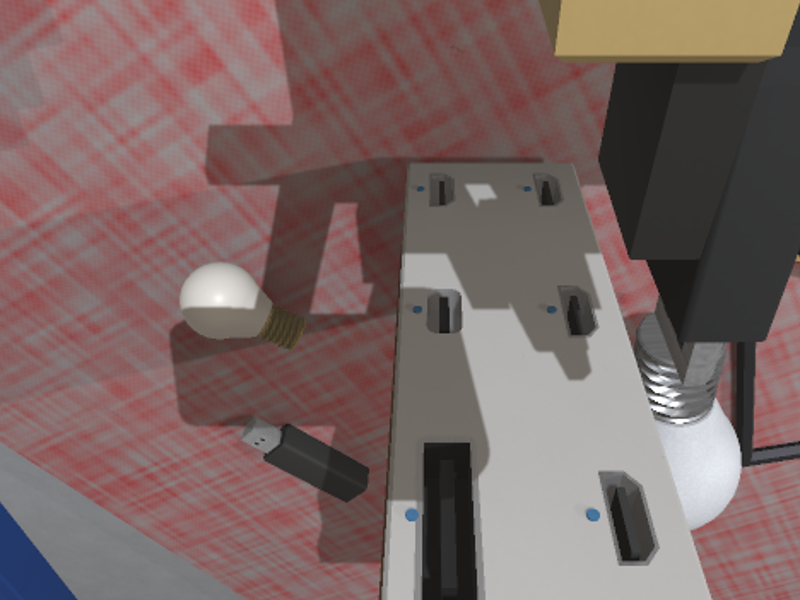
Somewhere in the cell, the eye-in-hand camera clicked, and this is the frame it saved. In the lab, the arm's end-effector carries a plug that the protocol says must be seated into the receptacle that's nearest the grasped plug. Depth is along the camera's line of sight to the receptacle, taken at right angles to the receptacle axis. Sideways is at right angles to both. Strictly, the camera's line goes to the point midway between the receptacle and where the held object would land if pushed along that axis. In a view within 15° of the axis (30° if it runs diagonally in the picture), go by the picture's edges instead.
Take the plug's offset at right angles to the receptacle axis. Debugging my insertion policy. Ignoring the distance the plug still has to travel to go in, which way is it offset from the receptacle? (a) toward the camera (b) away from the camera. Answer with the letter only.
b
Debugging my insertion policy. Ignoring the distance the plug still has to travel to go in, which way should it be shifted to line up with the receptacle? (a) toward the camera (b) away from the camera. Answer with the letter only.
a
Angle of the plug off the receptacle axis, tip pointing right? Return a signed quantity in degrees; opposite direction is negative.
1
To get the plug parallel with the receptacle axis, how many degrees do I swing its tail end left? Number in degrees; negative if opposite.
-1
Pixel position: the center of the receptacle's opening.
(629, 515)
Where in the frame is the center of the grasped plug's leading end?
(684, 348)
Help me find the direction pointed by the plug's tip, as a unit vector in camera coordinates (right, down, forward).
[0.02, 0.79, 0.61]
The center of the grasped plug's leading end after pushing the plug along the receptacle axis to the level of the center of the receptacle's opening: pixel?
(643, 475)
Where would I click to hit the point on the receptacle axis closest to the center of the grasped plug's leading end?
(669, 388)
